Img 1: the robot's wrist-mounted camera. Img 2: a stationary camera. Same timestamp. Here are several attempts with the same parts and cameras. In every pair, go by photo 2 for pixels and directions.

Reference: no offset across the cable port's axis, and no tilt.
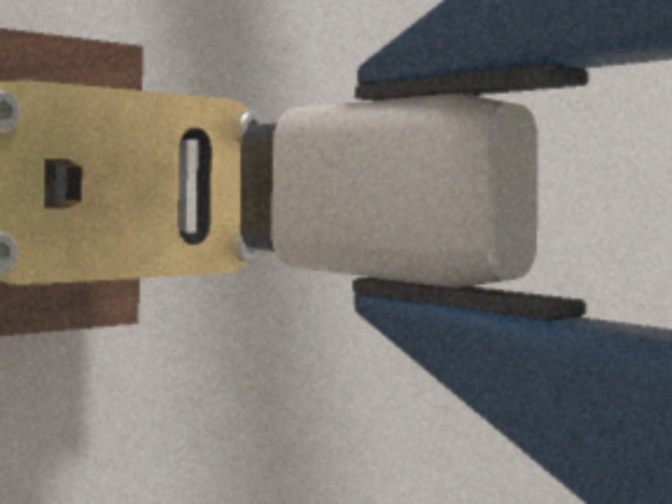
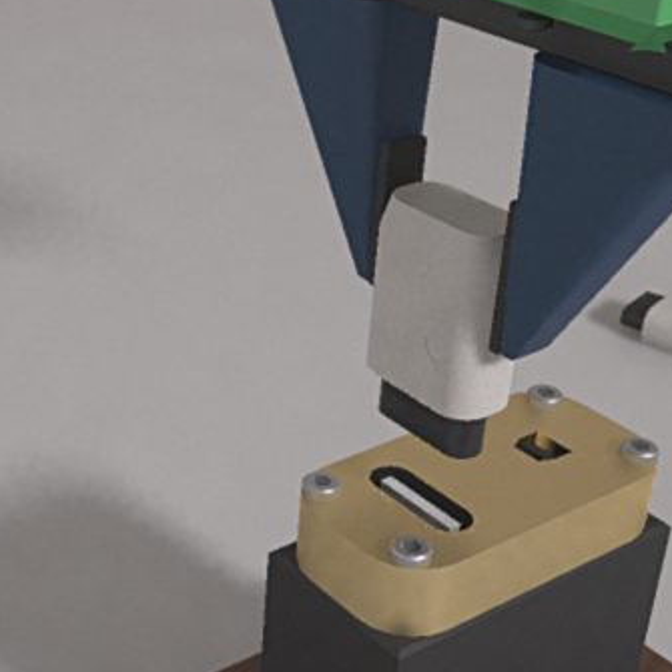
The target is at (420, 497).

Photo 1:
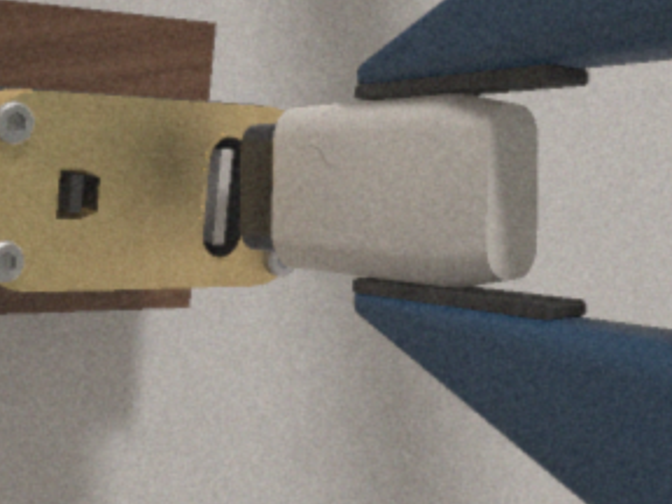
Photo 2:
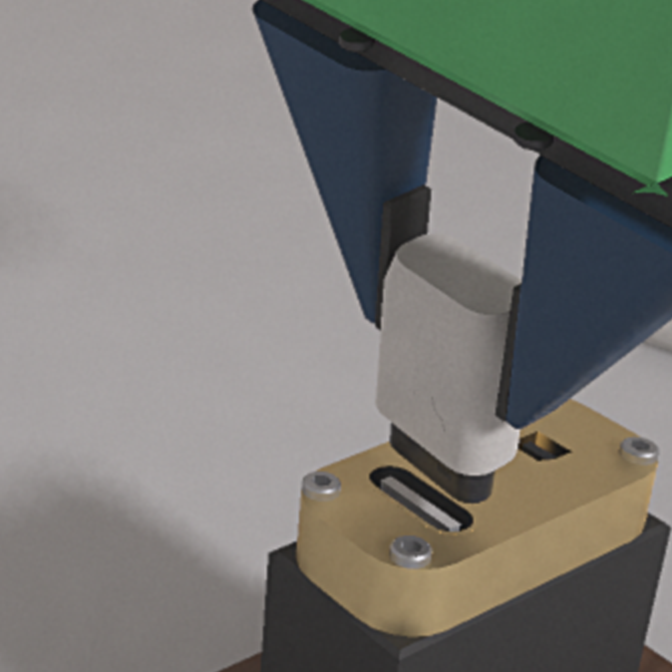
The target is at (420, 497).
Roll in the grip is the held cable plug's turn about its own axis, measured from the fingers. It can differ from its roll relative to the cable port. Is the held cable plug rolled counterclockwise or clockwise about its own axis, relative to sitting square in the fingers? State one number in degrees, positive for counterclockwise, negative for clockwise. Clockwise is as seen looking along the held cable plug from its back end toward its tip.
0

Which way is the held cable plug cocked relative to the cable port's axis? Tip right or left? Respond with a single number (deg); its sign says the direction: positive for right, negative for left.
+1

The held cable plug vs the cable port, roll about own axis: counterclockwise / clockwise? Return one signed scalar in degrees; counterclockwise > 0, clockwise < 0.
0

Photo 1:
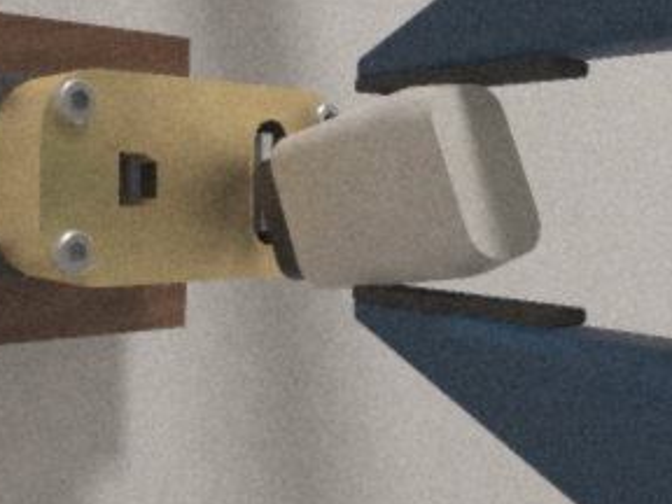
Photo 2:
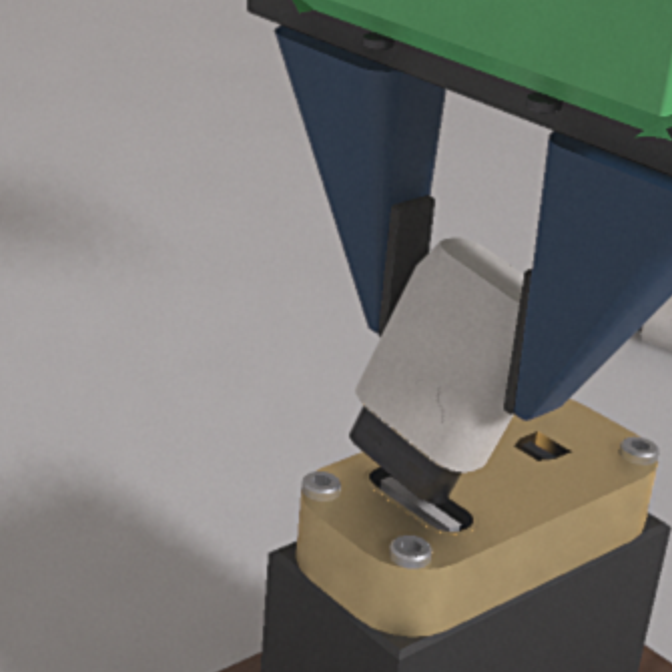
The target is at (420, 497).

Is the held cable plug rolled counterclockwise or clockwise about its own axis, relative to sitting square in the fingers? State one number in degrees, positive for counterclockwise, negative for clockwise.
+11

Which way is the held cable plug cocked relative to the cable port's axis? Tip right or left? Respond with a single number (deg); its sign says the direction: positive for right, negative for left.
-18

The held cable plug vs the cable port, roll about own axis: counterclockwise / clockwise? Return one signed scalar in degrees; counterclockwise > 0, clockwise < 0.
+9

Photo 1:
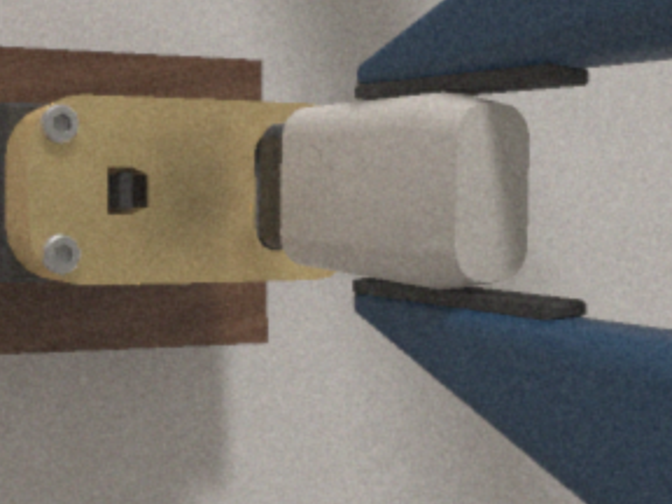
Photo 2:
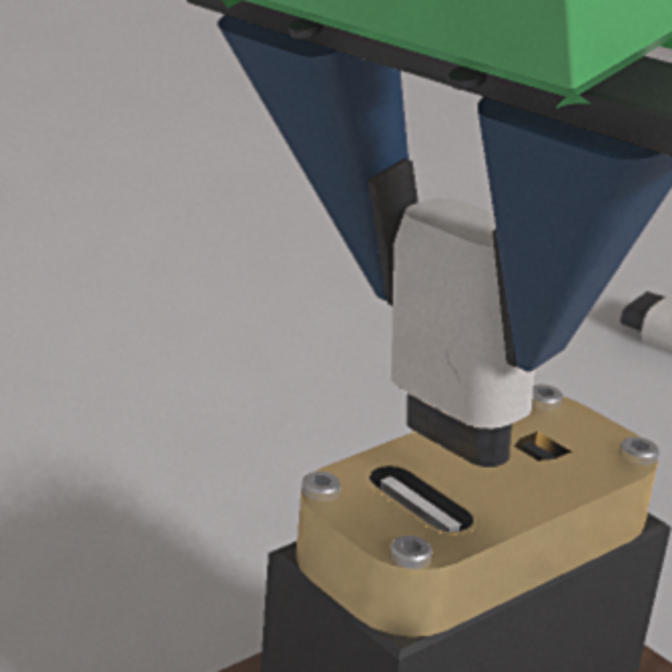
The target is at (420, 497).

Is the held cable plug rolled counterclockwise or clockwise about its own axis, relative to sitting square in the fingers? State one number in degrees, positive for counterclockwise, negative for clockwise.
0

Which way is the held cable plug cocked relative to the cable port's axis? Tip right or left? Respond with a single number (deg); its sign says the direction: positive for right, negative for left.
+4

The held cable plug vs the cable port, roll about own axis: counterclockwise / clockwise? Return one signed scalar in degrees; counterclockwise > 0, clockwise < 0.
0

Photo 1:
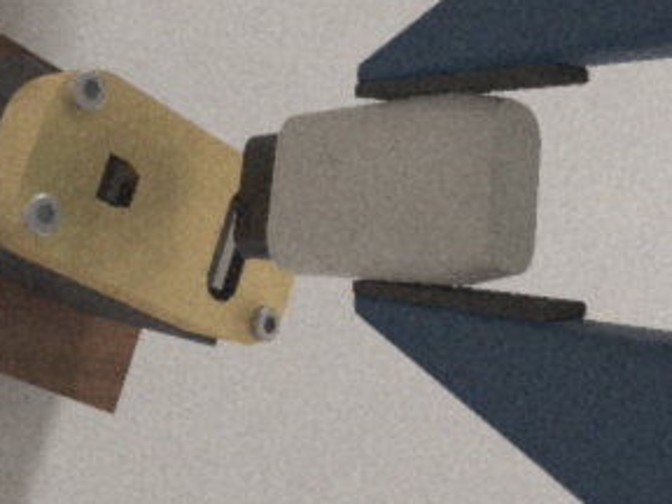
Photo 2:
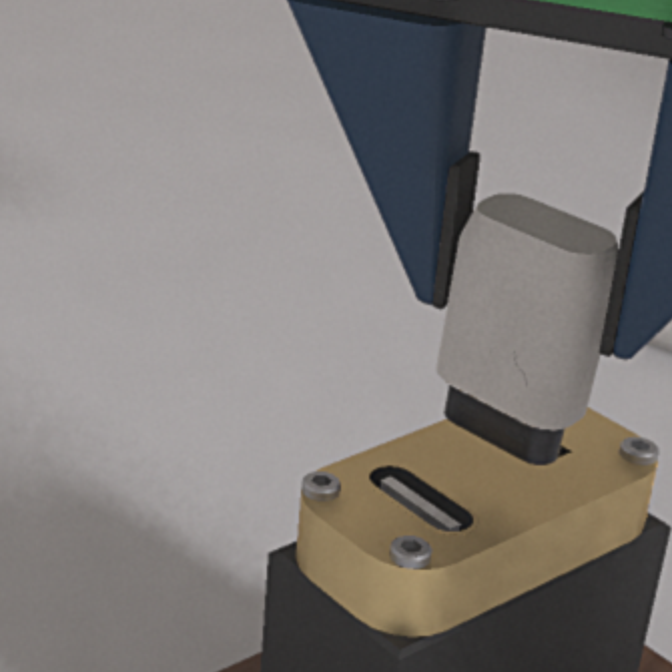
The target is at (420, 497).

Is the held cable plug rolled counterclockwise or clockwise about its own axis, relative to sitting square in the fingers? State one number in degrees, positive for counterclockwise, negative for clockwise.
-12

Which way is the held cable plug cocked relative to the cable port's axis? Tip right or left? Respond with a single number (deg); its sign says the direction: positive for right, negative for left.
-3

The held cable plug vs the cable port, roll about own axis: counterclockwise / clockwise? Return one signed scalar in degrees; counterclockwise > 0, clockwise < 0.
+10

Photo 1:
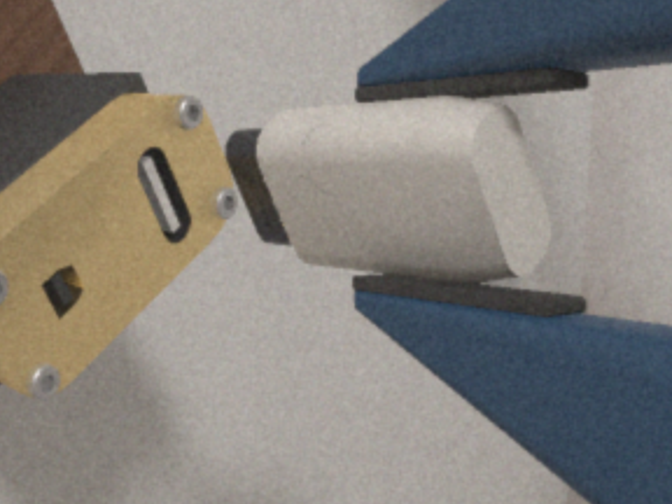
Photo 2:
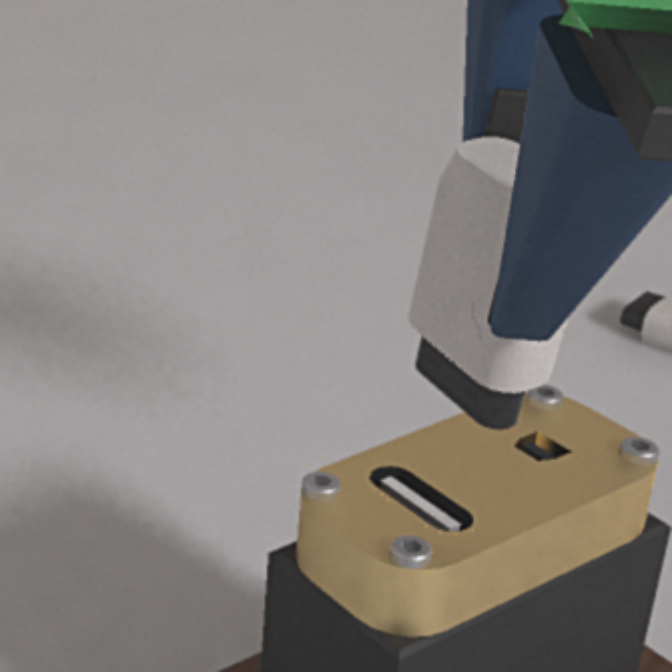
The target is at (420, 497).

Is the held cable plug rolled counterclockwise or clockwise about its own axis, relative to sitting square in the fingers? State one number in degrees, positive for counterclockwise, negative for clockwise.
+32

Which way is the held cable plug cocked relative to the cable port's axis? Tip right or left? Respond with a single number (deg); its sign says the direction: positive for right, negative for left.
-5

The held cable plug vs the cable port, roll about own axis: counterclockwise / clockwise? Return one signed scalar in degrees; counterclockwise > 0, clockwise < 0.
-4
